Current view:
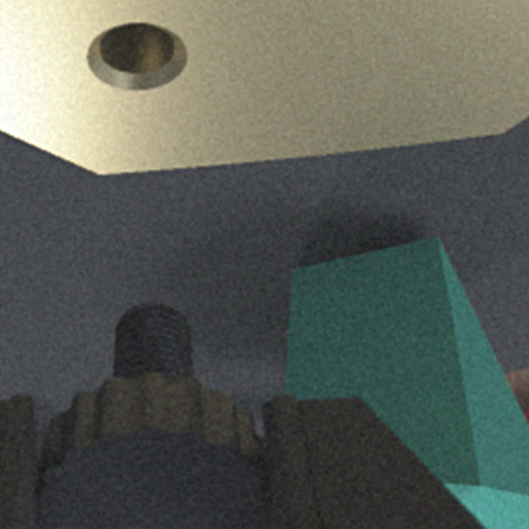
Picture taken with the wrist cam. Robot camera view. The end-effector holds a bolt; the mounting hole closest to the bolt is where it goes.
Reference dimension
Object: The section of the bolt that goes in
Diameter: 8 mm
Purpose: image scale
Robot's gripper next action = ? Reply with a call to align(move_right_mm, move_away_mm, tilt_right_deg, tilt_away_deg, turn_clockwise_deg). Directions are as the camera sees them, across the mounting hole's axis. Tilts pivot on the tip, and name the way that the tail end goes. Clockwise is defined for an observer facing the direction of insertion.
align(-1.1, -3.0, 1, 29, 0)
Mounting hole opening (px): (137, 57)
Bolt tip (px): (153, 332)
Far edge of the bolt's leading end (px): (153, 361)
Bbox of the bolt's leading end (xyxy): [116, 301, 190, 361]
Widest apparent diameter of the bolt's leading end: 75 px
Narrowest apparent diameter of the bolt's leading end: 60 px
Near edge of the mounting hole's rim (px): (136, 31)
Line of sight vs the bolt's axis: 34°
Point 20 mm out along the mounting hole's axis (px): (139, 192)
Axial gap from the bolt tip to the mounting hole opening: 35.7 mm
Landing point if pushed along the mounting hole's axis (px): (146, 74)
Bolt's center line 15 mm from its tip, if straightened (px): (157, 467)
